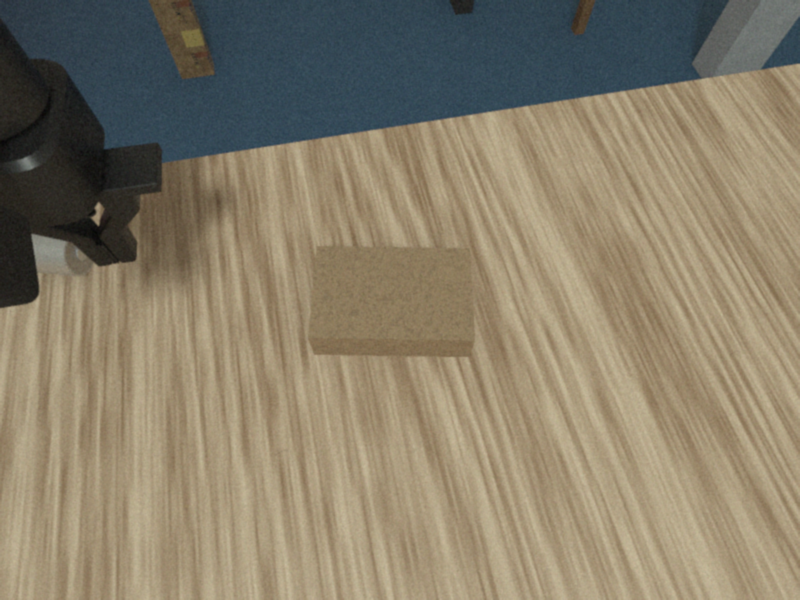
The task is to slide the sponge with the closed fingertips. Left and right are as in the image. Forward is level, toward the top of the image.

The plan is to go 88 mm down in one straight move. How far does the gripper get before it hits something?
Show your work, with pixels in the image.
Path of the gripper's tip: (117, 252) to (176, 322)
Height above the table: 76 mm to -11 mm
After 77 mm, a finger hits the table at (170, 324).
Answer: About 77 mm
